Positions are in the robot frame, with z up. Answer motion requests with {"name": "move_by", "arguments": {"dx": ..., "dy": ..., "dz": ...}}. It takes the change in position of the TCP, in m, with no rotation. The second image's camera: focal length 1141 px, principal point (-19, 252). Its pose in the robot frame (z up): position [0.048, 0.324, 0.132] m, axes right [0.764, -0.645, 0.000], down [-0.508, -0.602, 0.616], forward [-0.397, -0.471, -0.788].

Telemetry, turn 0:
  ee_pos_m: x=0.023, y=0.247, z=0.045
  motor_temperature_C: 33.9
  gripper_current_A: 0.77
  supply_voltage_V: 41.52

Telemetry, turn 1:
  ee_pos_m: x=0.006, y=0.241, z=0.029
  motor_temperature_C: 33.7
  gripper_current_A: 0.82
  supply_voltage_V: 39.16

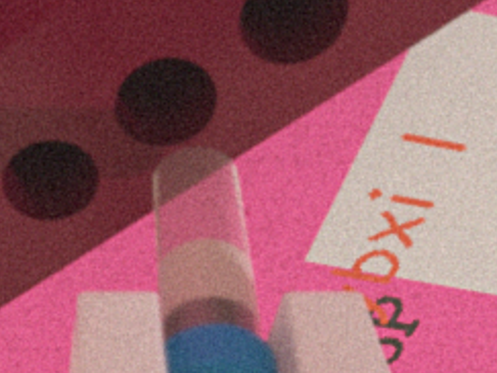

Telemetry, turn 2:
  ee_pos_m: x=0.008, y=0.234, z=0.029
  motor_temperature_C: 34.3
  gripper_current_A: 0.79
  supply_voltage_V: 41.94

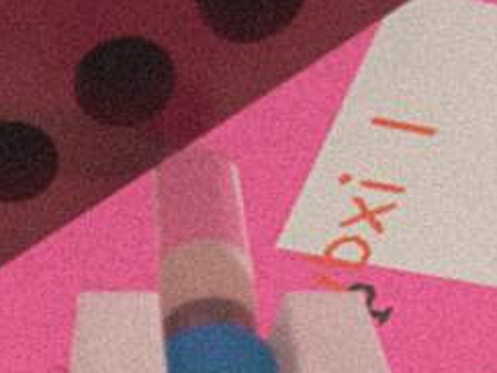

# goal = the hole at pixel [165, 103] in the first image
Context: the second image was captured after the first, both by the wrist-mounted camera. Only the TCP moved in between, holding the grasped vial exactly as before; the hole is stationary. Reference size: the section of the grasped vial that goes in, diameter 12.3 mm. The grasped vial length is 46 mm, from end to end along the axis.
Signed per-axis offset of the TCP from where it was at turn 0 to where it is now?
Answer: x=-0.015, y=-0.013, z=-0.016
